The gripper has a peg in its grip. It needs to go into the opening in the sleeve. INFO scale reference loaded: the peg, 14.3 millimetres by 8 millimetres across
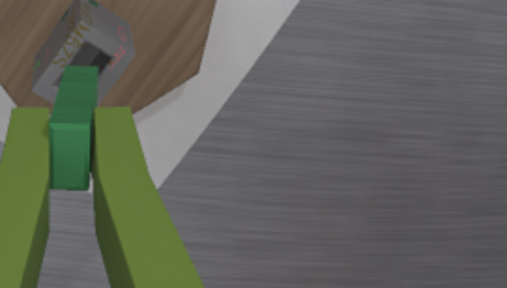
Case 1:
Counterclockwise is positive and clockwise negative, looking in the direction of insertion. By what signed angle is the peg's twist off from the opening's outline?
+33°
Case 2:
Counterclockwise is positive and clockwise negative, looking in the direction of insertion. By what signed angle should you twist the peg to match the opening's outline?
-33°
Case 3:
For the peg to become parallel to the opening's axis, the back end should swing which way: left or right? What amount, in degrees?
Right, 4 degrees
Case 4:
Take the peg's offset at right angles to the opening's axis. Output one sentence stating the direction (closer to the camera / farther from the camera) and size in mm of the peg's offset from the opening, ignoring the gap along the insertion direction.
The peg is 1 mm farther from the camera.
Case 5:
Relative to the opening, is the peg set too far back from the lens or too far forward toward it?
Too far back from the lens, 1 mm.
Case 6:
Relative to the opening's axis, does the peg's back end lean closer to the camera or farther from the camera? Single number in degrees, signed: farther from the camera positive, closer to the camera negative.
-5
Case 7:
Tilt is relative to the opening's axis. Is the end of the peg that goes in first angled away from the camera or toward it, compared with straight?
away
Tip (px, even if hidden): (81, 92)
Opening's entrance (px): (83, 72)
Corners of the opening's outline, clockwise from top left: (85, 42), (112, 58), (80, 102), (54, 86)
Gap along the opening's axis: 12 mm
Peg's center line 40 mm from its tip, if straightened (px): (84, 167)
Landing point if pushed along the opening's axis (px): (80, 75)
